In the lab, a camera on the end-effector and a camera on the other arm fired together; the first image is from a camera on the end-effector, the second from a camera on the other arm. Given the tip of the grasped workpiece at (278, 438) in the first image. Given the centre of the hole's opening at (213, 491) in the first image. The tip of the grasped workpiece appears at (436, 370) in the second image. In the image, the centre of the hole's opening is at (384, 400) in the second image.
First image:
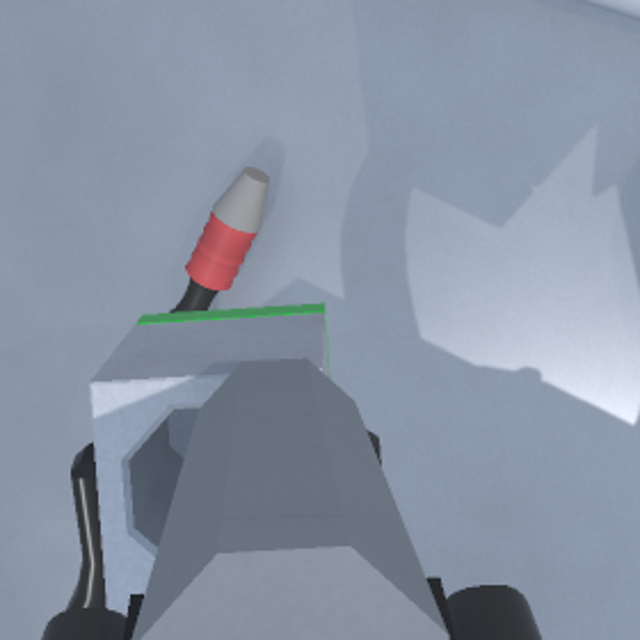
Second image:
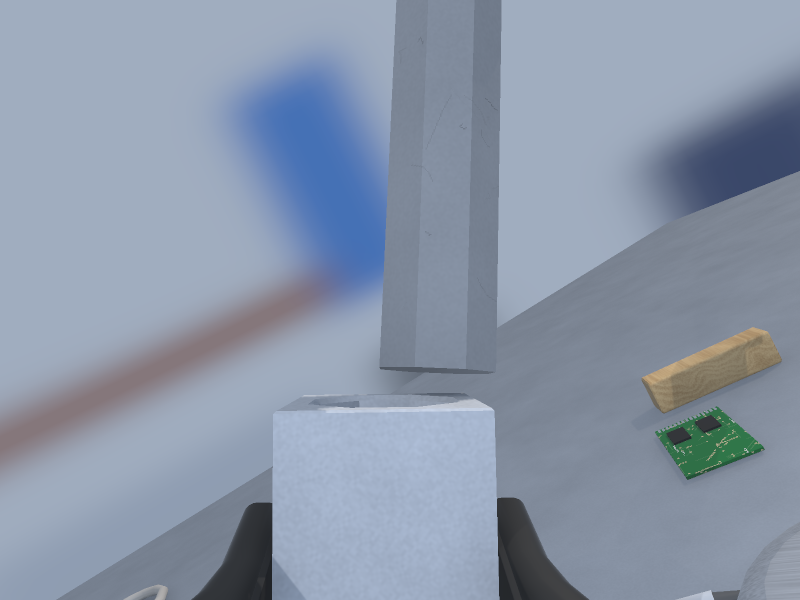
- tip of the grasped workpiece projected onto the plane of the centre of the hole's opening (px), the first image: (279, 428)
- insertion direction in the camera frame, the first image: [0.02, -0.06, 1.00]
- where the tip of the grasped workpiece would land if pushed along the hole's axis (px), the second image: (436, 396)
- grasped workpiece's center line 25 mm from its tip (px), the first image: (280, 475)
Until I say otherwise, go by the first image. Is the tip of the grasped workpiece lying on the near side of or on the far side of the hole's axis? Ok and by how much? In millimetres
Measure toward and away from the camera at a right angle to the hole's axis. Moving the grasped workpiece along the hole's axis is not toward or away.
11.1 mm to the near side
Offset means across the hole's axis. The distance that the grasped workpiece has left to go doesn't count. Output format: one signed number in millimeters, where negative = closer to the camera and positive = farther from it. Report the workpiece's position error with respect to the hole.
-11.1
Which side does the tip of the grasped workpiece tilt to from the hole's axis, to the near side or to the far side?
far side
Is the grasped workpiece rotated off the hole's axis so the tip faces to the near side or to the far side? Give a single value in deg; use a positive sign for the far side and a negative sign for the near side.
5
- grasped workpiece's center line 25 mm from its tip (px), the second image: (439, 247)
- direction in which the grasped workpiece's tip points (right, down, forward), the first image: [-0.03, 0.02, 1.00]
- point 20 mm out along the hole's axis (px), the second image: (383, 290)
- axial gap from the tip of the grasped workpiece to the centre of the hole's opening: 5.0 mm
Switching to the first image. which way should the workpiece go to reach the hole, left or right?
left
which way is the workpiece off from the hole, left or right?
right
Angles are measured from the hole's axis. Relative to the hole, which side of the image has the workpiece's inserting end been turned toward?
Left
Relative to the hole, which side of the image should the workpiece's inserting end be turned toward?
Right
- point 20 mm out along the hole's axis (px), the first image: (200, 537)
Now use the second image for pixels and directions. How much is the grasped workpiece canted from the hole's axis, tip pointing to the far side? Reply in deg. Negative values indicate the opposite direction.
-5
